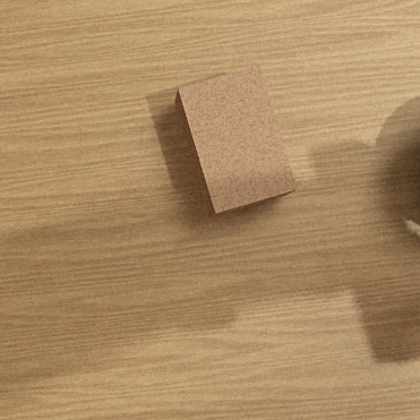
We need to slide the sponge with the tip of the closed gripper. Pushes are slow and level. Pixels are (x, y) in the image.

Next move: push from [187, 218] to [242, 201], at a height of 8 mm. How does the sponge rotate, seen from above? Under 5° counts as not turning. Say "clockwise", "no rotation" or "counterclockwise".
counterclockwise
